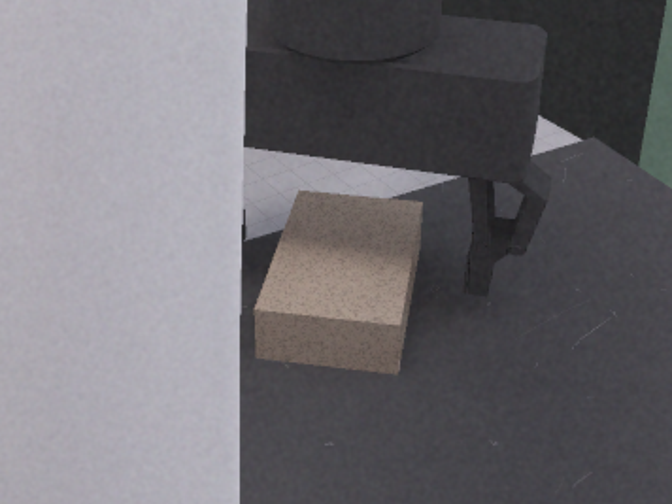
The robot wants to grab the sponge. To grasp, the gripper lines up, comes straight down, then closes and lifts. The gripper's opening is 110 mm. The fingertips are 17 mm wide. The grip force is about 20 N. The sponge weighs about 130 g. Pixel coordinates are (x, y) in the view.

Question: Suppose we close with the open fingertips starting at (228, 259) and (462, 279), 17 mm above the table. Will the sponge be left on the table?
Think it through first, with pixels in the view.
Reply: Way in: clear.
The fingers overlap it by 10 mm from their tips.
Width at the pads: 62 mm
Once gripped, the pads press on it head-on.
Weight: about 130 g
Center of mass: (344, 275), 0 mm horizontally from the middle of where it's gripped
The pads can hold that.
Answer: No
